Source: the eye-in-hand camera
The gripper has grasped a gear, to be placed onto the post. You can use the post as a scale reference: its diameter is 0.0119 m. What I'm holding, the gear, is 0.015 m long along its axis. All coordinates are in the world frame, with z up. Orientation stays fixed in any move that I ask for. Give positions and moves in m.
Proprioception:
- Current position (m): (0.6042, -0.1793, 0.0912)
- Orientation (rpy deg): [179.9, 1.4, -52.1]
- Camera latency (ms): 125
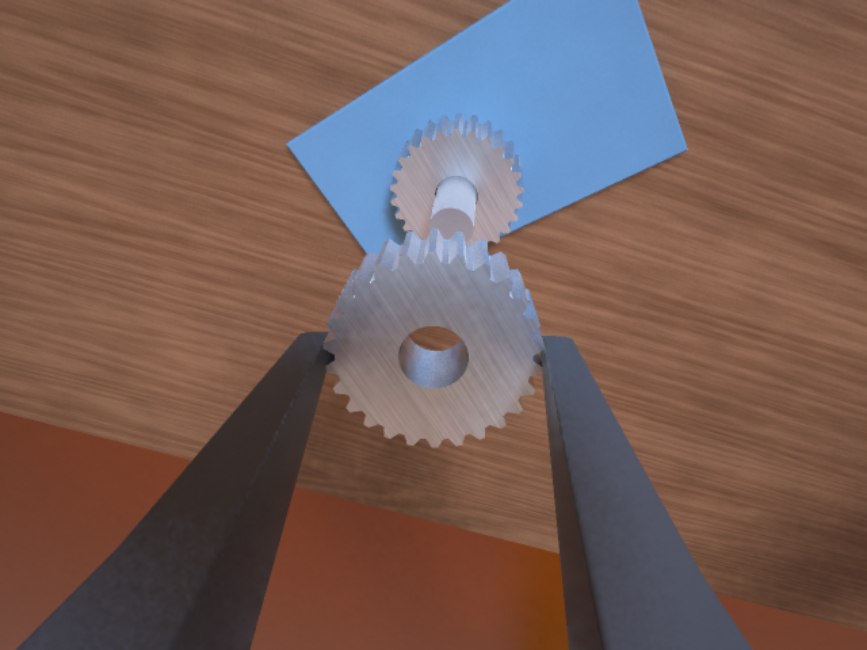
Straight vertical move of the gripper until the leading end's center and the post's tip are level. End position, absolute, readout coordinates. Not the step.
(0.6042, -0.1793, 0.0489)

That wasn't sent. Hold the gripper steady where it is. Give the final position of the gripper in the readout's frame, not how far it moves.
(0.6042, -0.1793, 0.0912)
